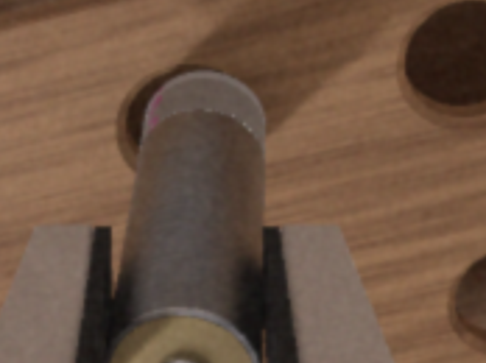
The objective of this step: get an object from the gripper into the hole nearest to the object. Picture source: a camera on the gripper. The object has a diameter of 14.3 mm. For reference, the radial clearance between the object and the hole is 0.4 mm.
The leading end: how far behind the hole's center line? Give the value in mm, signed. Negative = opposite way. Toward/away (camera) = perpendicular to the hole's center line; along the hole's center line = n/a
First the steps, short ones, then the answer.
Leading end at (205, 124), hole at (188, 130)
Gap along the axis ≈ 1.8 mm
Pushed straight in, it lands at (205, 118)
Its miss has a component of 12.5 px toward the viewer
Scale that way ≈ 7.51 px/mm
Offset = 12.5 / 7.51 = 1.7 mm
So: -1.7
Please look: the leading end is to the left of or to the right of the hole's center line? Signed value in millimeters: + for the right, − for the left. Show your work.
Leading end at (205, 124), hole at (188, 130)
Gap along the axis ≈ 1.8 mm
Pushed straight in, it lands at (205, 118)
Its miss has a component of 17.1 px to the right
Scale that way ≈ 8.34 px/mm
Offset = 17.1 / 8.34 = 2.1 mm
So: 2.1
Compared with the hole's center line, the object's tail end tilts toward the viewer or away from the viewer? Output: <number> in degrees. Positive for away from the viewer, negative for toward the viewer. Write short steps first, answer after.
If it were straight, the object would be seen about 26° from end-on
It's seen about 27° from end-on
Its tail end leans 27 - 26 = 1° away from the viewer, so its leading end points toward the viewer
So: 1
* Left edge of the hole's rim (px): (125, 131)
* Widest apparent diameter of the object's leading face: 120 px
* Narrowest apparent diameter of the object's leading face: 107 px
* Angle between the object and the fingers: 8°
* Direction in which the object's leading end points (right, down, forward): [0.05, -0.48, 0.88]
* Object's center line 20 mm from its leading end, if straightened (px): (207, 206)
